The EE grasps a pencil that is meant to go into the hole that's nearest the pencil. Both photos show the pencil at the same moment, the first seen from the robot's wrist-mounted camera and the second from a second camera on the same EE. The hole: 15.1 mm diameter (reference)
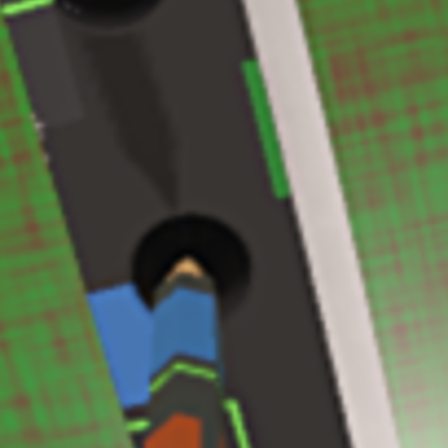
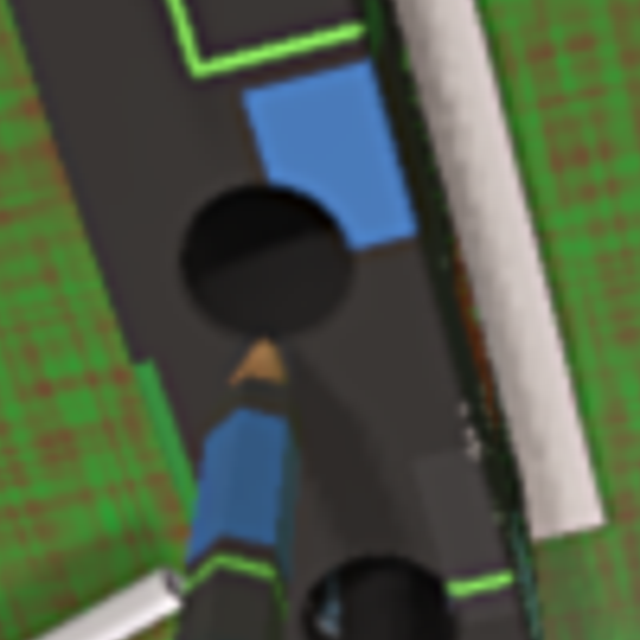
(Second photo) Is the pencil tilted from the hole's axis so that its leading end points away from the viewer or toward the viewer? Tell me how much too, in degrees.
0°
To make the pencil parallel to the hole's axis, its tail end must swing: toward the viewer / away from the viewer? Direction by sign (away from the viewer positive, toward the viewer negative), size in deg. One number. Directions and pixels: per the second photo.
0
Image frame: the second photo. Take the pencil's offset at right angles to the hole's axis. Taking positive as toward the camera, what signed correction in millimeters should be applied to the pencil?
+3.7 mm
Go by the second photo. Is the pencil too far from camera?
Yes
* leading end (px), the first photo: (187, 261)
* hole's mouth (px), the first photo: (191, 273)
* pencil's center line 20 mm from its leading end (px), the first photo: (187, 322)
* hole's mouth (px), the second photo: (265, 264)
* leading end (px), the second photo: (267, 337)
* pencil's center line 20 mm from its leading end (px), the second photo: (252, 455)
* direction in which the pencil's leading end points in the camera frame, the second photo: [0.00, -0.38, 0.93]
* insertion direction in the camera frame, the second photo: [0.00, -0.38, 0.93]
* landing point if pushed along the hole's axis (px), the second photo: (271, 303)
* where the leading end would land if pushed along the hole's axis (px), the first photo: (187, 244)
